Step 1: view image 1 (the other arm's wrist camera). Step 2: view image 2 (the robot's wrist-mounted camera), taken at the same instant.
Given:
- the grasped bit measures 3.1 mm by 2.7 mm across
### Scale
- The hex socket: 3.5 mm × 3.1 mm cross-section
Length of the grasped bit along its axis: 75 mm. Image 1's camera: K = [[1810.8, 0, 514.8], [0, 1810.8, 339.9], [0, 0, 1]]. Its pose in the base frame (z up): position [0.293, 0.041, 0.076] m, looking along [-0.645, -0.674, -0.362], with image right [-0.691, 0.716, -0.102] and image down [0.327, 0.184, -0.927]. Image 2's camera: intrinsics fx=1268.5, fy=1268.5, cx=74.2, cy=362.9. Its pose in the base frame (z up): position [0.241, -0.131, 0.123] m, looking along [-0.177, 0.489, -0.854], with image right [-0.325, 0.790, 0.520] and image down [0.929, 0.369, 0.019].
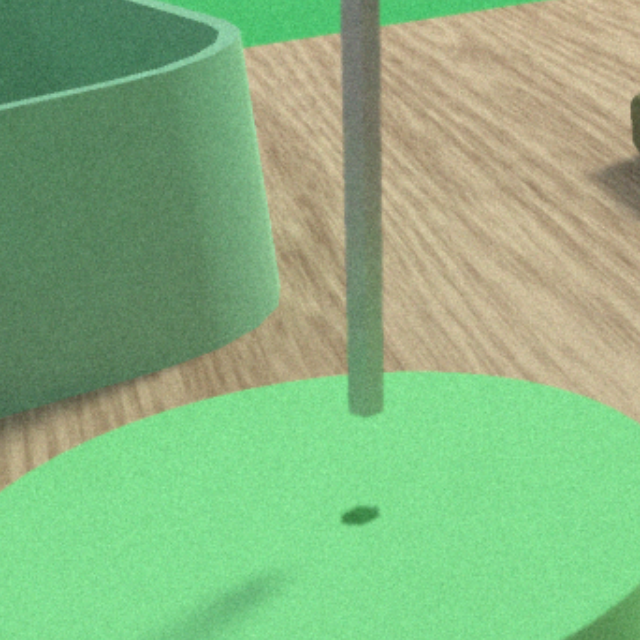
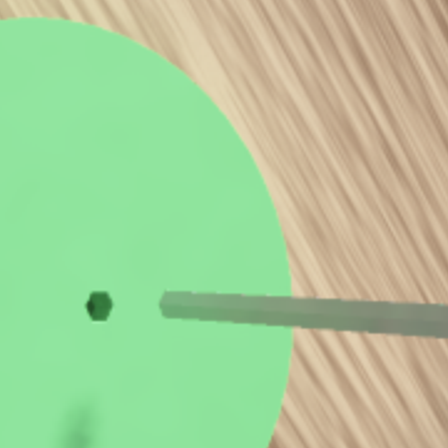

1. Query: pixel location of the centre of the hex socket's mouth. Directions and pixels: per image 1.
(359, 515)

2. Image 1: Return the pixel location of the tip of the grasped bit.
(366, 409)

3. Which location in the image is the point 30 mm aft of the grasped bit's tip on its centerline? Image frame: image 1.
(360, 49)

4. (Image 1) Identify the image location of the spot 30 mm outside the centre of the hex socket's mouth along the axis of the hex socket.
(307, 163)

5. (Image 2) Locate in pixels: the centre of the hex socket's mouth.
(99, 306)

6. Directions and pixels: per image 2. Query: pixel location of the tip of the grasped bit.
(168, 304)

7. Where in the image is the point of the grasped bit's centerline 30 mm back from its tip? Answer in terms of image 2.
(426, 320)

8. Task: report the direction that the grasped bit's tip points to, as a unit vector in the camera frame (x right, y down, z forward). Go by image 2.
[-0.65, -0.08, 0.76]

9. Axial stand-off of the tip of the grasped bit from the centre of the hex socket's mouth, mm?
10 mm

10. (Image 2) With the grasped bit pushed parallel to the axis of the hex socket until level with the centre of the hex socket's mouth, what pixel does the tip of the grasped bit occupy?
(115, 306)

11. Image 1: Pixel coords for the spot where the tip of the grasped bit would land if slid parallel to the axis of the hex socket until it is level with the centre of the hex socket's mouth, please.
(381, 516)

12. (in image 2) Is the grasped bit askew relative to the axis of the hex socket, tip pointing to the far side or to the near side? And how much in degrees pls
Near side, 9 degrees

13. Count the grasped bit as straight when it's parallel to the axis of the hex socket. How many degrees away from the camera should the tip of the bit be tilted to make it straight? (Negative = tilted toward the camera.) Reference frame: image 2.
9°

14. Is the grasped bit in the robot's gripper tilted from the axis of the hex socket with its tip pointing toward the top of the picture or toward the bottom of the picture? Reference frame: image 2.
Up

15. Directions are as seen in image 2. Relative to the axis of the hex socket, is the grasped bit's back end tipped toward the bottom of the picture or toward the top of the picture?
Down

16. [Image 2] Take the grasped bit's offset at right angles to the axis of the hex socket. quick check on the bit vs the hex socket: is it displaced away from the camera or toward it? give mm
away from the camera, 2 mm

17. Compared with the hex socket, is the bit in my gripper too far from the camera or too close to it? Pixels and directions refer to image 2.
It's too far from the camera.

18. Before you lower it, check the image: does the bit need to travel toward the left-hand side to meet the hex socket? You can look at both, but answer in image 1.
Yes
